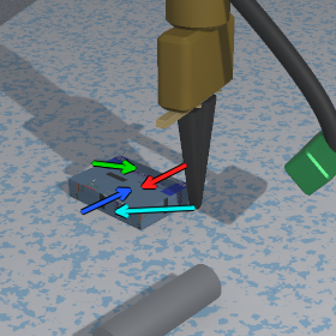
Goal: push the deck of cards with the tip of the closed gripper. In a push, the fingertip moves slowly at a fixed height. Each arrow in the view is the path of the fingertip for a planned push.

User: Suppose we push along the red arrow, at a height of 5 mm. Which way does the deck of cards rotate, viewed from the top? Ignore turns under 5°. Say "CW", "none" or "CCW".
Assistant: none
